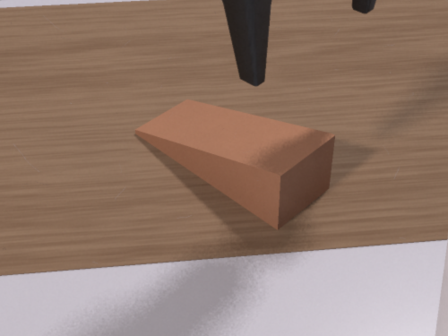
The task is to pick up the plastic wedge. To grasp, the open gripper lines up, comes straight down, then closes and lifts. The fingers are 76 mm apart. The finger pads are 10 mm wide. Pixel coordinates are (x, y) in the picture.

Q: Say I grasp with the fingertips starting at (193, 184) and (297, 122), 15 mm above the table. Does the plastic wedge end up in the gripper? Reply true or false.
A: true
